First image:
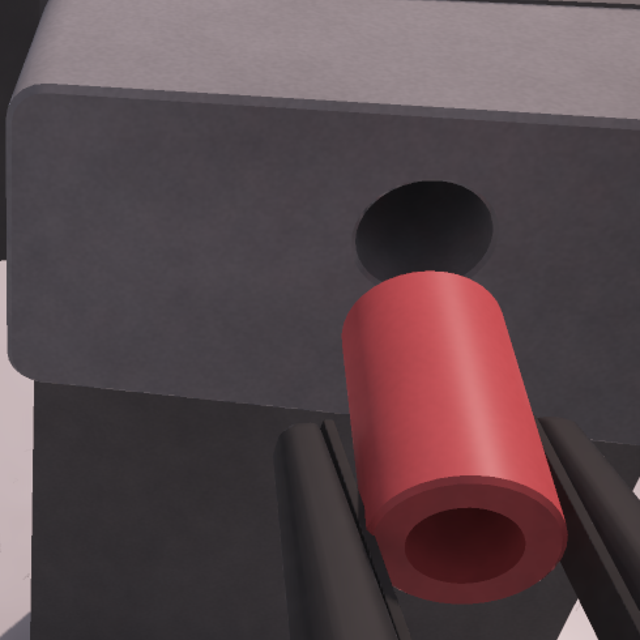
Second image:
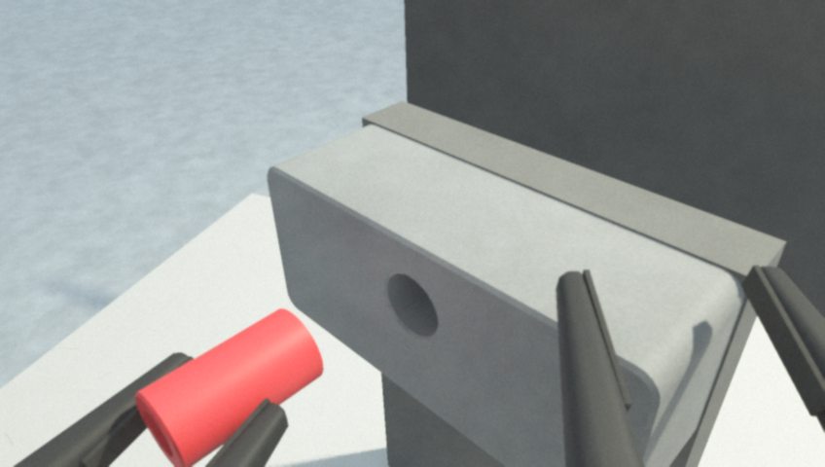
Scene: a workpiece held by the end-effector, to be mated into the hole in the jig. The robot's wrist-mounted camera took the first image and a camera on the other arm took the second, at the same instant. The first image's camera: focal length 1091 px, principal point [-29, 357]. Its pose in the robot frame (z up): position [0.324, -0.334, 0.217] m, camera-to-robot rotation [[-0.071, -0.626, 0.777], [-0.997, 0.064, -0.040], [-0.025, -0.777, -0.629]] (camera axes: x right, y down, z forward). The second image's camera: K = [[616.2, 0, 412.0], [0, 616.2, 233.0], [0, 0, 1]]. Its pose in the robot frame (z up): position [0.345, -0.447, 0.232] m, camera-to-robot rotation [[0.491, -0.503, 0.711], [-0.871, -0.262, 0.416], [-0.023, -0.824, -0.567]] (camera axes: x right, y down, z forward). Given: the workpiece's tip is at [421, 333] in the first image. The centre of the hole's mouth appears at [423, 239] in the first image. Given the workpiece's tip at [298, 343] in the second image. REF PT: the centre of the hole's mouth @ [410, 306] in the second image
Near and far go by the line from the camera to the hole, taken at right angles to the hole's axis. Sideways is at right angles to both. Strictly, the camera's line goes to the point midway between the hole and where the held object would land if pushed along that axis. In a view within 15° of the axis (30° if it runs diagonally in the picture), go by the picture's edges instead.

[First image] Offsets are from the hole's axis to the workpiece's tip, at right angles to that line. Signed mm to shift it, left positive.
-2.3 mm
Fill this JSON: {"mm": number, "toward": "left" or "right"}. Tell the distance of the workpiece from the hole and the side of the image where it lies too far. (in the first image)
{"mm": 2.3, "toward": "left"}
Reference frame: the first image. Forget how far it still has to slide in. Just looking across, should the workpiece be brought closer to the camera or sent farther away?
farther away
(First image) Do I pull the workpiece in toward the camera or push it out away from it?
Push it out away from the camera, 6.0 mm.
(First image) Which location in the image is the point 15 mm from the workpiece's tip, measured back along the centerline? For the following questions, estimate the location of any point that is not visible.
[441, 433]
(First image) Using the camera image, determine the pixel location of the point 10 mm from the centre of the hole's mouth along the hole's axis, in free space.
[434, 286]
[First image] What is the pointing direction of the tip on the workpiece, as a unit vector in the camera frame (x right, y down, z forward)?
[0.19, -0.62, 0.76]
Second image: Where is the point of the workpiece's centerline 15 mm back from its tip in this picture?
[230, 387]
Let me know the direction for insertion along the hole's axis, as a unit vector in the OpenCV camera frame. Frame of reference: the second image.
[0.70, -0.42, 0.58]
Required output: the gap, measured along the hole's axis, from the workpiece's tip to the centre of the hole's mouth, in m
0.0260
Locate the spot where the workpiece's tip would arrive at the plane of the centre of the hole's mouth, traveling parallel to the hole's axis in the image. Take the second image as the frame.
[395, 280]
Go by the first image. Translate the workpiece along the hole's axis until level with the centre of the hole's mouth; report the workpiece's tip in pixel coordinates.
[394, 202]
